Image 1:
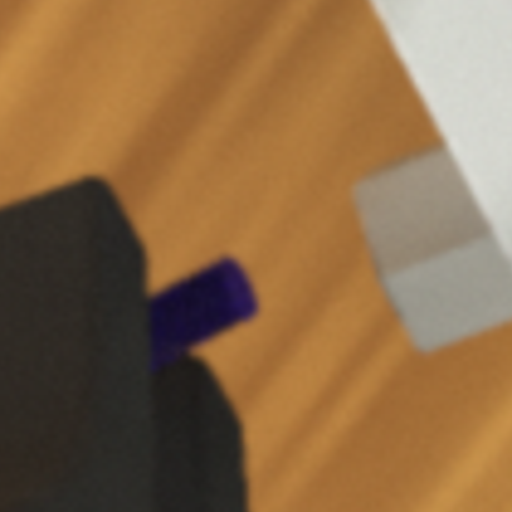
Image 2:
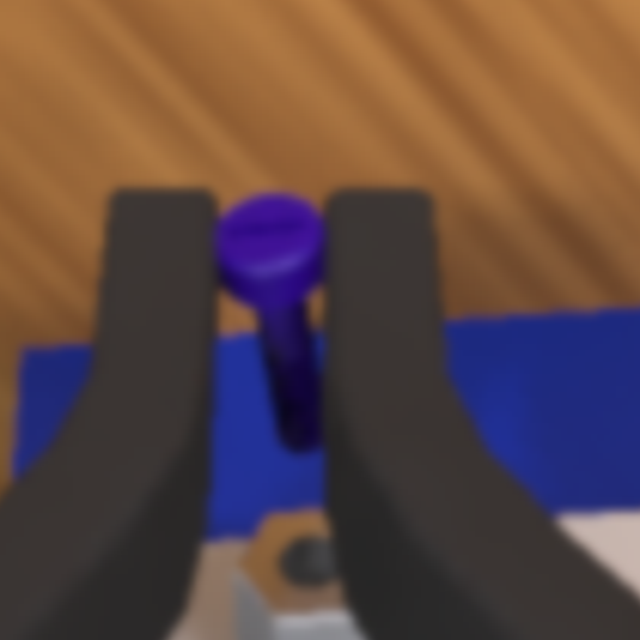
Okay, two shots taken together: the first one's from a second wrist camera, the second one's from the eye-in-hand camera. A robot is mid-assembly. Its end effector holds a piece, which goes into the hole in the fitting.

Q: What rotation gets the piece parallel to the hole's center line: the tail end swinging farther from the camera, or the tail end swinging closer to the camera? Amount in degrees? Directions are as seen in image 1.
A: 4 degrees closer
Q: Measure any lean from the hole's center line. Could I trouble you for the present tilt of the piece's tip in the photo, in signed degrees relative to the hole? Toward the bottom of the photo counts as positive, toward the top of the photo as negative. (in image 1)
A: -5°
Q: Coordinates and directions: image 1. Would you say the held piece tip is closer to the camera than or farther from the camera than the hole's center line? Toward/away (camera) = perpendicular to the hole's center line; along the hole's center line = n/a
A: farther
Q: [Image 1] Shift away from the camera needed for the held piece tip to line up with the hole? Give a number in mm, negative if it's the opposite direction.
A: -2.3
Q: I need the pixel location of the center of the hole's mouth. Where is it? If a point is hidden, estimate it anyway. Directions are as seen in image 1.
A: (389, 261)
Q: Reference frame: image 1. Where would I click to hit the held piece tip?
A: (241, 285)
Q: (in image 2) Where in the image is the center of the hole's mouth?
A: (311, 561)
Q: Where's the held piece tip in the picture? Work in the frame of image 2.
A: (304, 435)
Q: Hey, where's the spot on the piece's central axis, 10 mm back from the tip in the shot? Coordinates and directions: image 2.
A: (285, 328)
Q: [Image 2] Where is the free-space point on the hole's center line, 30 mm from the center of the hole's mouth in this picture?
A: (299, 231)
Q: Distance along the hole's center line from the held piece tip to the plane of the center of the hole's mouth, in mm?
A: 9.1 mm
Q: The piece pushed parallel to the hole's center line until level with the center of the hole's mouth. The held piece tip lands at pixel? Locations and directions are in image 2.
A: (308, 528)
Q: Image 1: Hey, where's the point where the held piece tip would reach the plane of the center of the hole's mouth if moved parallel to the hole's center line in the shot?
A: (385, 229)
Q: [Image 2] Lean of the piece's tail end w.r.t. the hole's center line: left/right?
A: left
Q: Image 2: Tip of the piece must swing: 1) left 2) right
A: 1
